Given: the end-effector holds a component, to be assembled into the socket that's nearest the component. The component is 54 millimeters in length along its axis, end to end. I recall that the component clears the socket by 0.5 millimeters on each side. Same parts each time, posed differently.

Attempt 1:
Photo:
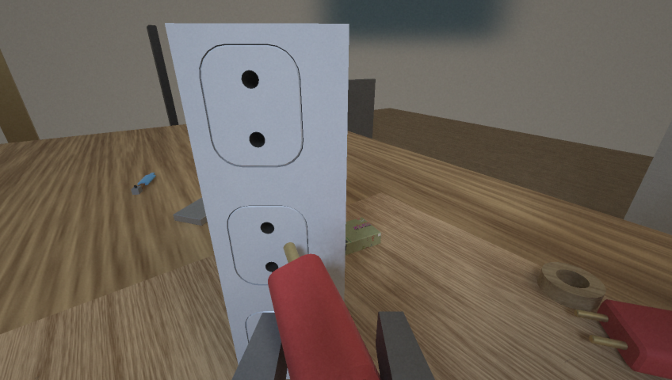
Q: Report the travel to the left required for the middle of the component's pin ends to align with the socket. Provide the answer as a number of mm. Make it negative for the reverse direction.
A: +12.2

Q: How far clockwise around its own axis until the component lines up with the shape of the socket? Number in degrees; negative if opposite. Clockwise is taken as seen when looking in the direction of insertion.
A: +20

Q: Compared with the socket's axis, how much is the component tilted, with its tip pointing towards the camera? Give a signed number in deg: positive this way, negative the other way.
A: +1

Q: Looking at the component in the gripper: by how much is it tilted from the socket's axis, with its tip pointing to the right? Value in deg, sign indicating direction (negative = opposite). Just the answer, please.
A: -22

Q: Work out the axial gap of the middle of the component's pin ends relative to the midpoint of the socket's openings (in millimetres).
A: 5.7

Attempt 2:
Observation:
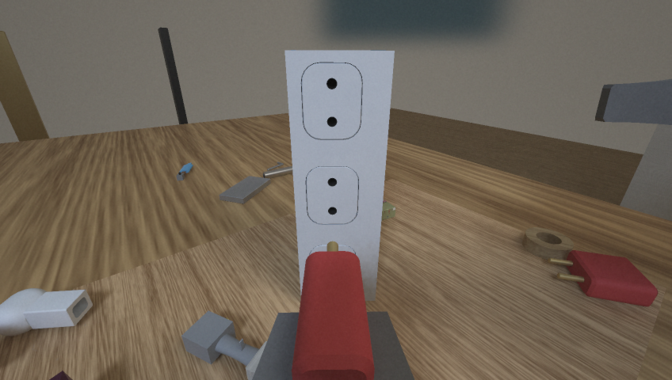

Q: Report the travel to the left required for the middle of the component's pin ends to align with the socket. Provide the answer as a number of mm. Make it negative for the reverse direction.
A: 0.0

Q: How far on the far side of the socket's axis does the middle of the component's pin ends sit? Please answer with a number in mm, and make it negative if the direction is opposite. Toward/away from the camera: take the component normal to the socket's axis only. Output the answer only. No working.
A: 0.0

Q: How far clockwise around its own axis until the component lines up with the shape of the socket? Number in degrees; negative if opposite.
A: 0

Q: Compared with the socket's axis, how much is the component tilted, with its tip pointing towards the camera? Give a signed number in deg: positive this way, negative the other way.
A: 0

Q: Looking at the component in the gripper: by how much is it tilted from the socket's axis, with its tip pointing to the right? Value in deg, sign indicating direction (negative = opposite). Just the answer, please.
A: 0

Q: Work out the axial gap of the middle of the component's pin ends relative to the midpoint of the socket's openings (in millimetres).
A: 61.9

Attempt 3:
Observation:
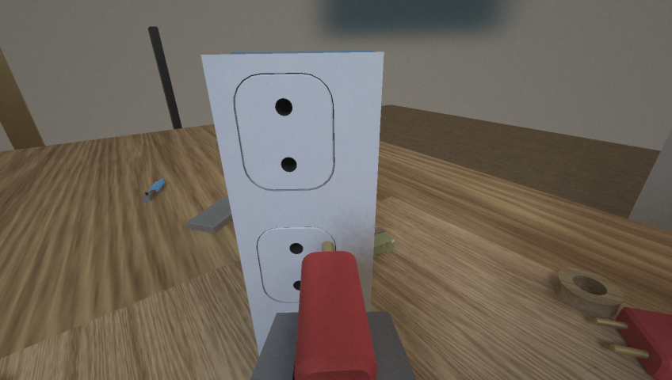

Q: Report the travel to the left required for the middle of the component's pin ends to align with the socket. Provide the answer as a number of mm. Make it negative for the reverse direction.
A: +11.7

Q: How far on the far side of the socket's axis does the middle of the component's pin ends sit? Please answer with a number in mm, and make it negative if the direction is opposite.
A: -3.8

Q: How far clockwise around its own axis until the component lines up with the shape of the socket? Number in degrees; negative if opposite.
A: -1

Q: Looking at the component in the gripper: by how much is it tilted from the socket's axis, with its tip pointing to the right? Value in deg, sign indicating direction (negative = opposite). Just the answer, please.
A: -3

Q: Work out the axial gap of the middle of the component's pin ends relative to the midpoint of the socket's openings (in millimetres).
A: 1.1

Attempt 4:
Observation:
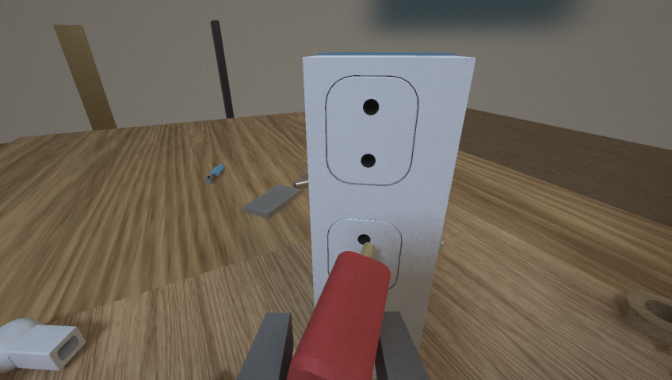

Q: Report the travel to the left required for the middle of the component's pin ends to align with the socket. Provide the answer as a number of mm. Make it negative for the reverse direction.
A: 0.0

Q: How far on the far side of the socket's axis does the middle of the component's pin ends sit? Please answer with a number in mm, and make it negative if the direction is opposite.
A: -5.0

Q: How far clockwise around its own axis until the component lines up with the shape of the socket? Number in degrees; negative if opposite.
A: -13

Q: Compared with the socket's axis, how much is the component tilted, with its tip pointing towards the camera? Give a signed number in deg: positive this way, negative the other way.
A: +2

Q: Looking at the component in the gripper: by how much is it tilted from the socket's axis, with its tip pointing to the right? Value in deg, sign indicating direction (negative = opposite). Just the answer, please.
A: +9

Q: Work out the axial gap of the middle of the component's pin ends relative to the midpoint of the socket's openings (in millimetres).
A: 9.8

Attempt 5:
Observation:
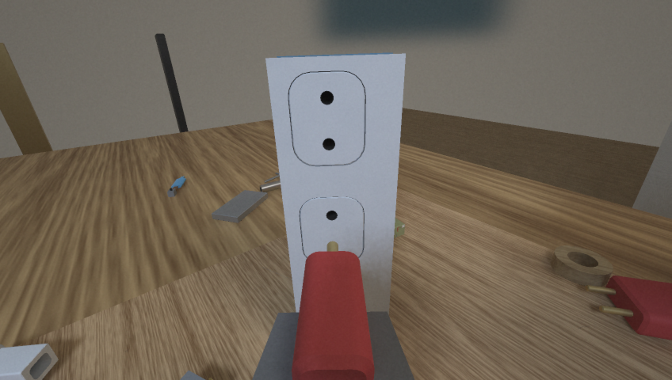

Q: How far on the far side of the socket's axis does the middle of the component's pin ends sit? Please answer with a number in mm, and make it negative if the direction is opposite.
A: -2.7

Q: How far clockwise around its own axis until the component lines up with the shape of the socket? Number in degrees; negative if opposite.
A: -2

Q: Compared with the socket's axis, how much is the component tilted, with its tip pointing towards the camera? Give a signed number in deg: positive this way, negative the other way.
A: 0

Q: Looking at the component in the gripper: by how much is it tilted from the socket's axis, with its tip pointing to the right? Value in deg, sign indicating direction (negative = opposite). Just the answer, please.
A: 0

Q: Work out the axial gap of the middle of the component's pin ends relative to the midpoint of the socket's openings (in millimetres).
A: 27.7

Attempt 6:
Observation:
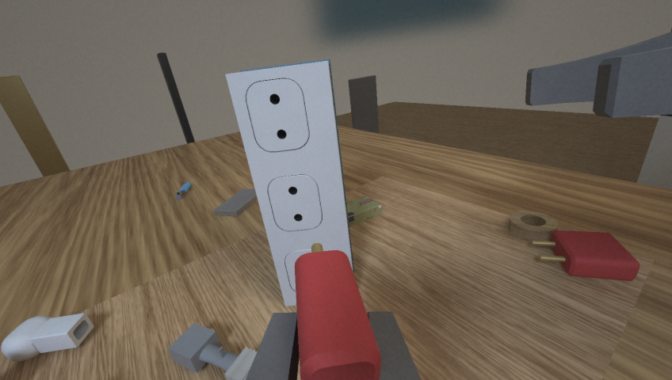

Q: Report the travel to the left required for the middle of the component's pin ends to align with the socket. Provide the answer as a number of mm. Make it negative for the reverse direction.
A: +15.3

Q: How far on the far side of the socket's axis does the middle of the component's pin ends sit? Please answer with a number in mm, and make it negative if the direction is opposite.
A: -9.7

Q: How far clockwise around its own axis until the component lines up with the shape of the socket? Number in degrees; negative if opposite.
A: -7

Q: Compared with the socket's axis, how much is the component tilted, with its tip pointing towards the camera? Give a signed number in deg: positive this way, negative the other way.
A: -3

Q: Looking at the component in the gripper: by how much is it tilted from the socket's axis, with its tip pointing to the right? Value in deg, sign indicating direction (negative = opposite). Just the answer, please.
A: -8

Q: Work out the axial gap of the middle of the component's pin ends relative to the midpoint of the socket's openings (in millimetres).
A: 67.5
